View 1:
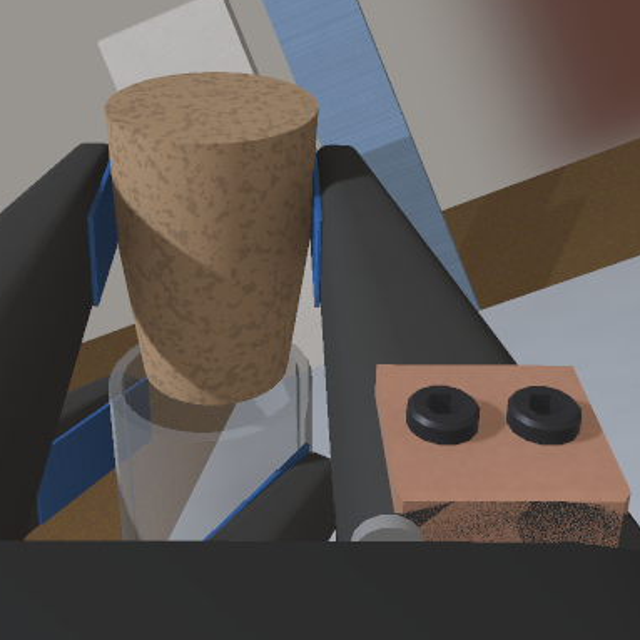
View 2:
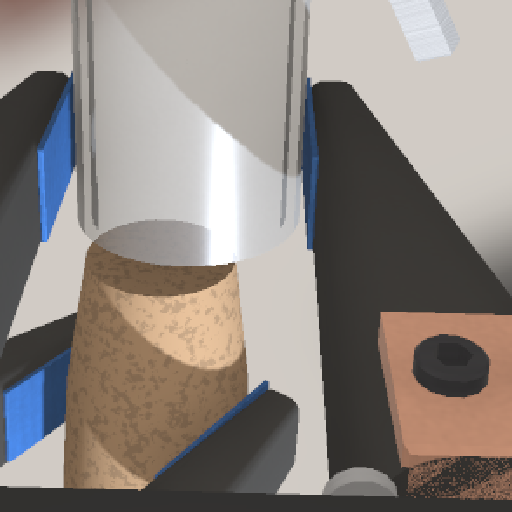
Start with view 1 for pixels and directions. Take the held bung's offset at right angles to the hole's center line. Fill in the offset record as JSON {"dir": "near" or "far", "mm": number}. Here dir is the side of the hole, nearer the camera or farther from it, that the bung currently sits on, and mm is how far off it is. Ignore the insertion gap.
{"dir": "near", "mm": 5.2}
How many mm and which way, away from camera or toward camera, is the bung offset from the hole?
5.2 mm toward the camera.
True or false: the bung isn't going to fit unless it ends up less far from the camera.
False
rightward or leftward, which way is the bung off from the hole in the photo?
rightward
